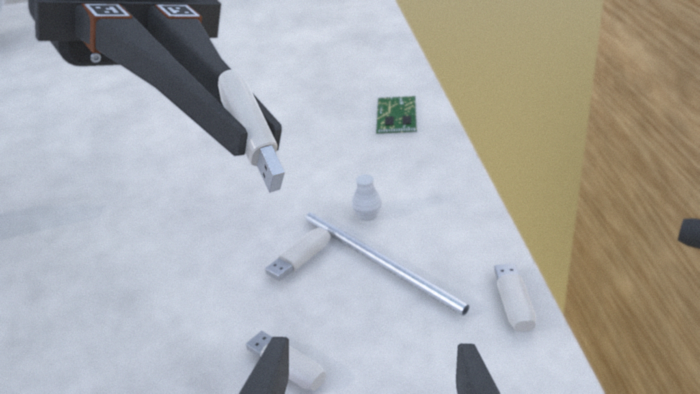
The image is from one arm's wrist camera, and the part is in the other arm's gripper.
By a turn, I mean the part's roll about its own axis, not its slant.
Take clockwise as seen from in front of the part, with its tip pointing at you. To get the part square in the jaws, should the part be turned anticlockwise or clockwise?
Clockwise

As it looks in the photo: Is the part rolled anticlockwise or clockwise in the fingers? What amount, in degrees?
Anticlockwise, 14°

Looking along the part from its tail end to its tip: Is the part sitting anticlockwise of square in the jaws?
No
